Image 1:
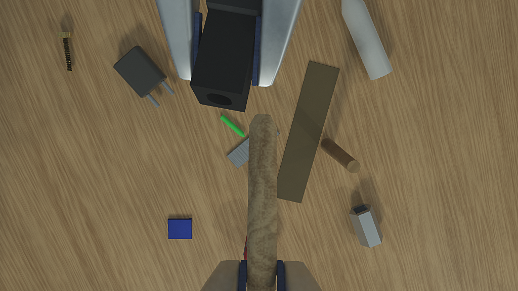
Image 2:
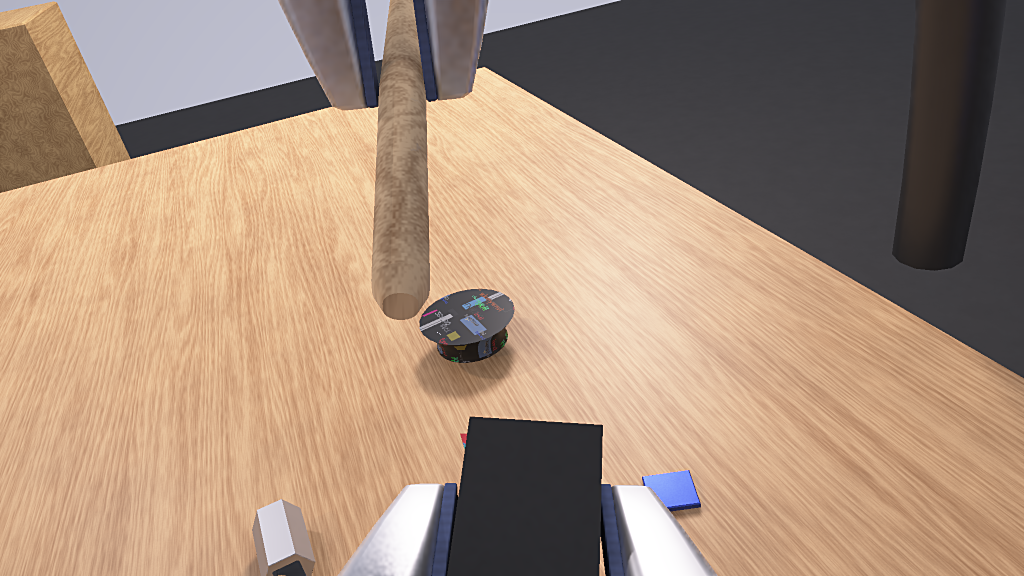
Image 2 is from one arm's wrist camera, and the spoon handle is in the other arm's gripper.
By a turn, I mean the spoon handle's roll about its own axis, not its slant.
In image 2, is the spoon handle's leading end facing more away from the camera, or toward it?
toward

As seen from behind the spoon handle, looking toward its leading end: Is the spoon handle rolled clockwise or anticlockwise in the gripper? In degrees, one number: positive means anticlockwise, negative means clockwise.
10.2
